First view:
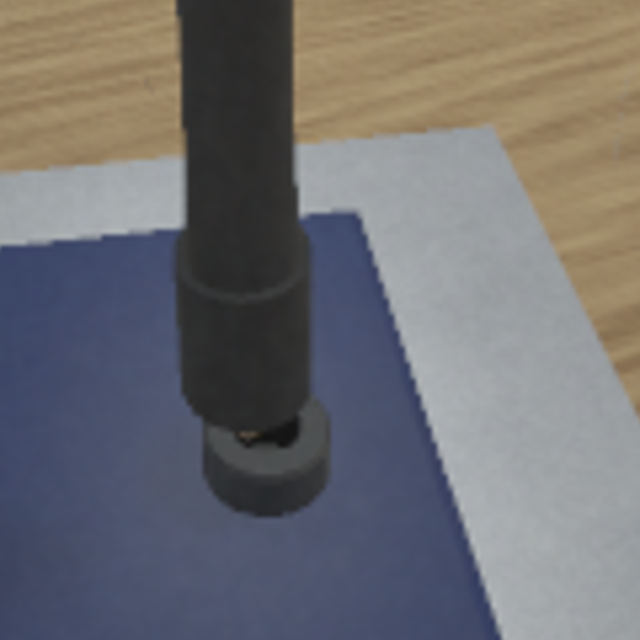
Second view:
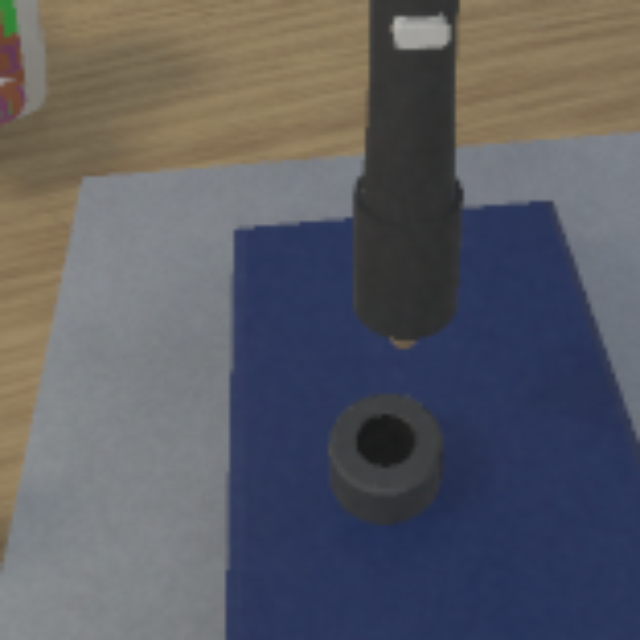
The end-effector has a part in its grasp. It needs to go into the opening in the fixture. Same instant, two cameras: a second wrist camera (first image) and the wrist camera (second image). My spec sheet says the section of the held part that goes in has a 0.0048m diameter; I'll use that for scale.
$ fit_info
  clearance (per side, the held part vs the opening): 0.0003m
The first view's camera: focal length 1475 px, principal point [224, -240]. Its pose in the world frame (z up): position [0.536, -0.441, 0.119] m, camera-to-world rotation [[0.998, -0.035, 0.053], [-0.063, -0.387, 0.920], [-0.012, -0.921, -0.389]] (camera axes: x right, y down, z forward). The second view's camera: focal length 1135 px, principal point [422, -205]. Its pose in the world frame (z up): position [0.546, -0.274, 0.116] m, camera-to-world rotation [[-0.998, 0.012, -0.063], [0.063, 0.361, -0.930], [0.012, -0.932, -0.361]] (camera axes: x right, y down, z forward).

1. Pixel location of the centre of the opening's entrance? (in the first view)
[266, 424]
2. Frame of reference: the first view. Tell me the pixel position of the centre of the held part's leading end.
[248, 428]
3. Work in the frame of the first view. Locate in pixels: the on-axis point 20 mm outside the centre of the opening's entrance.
[266, 230]
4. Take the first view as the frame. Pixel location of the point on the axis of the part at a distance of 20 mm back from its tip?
[241, 225]
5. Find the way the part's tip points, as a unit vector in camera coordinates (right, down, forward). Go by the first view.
[0.03, 0.91, 0.41]
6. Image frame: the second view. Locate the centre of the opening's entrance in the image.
[385, 438]
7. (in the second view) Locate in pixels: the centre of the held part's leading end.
[403, 341]
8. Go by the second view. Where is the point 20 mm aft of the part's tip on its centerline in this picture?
[409, 170]
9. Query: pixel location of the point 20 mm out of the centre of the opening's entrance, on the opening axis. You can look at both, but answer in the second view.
[385, 272]
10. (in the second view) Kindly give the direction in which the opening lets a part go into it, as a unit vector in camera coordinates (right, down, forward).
[-0.01, 0.93, 0.36]
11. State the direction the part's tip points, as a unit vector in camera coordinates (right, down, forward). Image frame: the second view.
[-0.03, 0.94, 0.34]
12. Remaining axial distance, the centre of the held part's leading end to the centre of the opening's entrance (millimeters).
6 mm
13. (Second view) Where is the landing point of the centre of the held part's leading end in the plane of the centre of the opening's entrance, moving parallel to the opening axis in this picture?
[403, 386]
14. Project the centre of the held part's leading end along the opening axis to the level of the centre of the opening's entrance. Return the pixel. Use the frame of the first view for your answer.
[248, 484]
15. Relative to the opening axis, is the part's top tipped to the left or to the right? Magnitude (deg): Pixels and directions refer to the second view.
1 degree right
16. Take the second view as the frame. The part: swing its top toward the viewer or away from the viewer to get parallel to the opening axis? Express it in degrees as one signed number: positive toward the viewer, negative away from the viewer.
1
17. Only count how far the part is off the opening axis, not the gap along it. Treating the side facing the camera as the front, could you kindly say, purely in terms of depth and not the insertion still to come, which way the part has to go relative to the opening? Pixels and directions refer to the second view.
Toward the front
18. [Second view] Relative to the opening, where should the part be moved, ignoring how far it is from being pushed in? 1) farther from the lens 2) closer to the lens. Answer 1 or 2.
2
